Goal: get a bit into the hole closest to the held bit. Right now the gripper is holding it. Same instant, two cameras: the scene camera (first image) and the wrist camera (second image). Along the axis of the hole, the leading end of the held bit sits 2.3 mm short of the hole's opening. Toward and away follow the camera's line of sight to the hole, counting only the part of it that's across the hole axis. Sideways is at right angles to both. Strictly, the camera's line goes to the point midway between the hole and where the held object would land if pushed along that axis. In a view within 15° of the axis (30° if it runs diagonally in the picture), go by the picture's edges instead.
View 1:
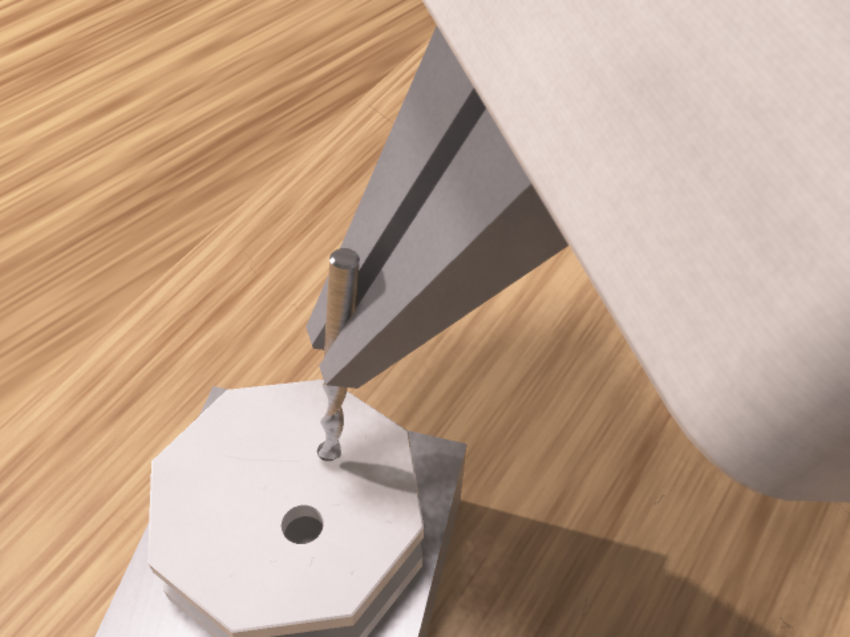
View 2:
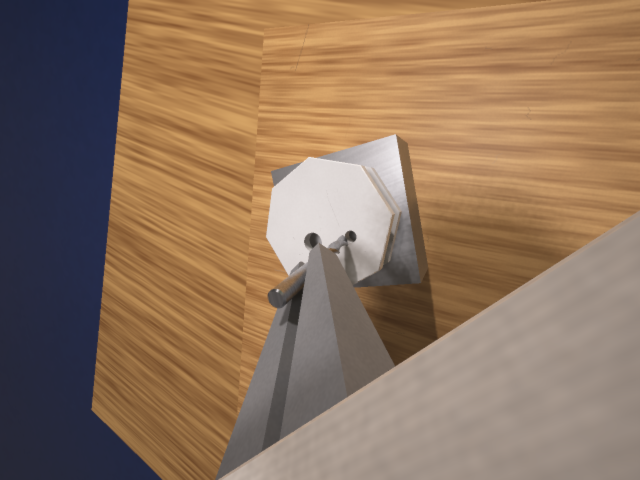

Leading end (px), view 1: [329, 454]
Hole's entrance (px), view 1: [328, 450]
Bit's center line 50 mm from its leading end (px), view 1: [341, 301]
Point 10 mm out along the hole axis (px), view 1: [325, 427]
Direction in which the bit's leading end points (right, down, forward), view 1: [-0.11, 0.64, 0.76]
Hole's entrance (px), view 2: [350, 236]
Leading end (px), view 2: [344, 240]
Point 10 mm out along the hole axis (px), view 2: [342, 240]
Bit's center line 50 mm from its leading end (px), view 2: [295, 282]
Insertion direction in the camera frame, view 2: [0.44, -0.15, 0.88]
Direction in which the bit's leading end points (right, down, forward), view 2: [0.36, -0.23, 0.91]
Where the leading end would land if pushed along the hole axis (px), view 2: [346, 239]
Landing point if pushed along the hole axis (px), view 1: [330, 459]

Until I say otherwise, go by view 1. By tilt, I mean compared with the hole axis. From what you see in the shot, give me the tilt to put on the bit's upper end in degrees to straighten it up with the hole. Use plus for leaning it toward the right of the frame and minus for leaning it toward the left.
-6°

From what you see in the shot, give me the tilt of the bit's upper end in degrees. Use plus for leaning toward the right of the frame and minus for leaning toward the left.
6°

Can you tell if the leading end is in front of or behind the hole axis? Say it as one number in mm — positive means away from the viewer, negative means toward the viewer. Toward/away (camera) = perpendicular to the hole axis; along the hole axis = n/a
-2.3

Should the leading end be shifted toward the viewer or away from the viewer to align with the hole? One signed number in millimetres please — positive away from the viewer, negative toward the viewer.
2.3

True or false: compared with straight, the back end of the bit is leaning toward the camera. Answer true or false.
false

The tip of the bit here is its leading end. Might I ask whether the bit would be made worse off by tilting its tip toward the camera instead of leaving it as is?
Yes

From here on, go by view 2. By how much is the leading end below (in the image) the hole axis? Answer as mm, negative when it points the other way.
0.5

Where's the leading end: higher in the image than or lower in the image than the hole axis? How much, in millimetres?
Lower, 0.5 mm
